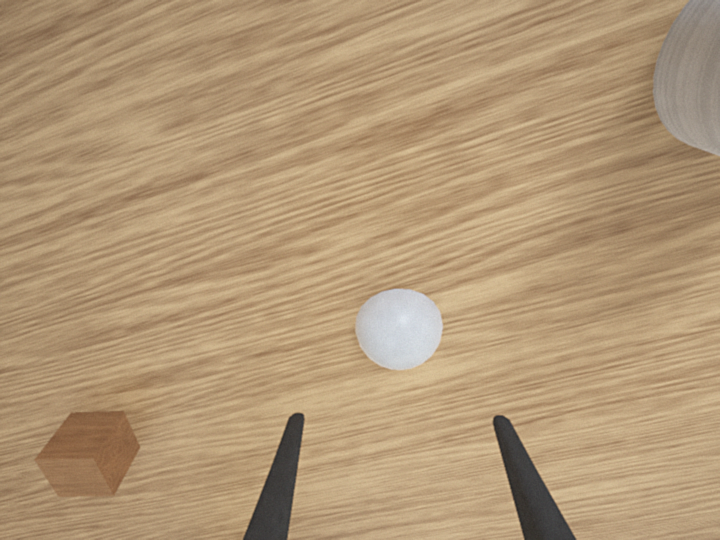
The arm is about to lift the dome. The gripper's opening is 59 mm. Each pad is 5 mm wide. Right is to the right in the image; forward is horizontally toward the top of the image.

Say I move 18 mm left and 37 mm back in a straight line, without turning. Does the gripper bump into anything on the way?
No
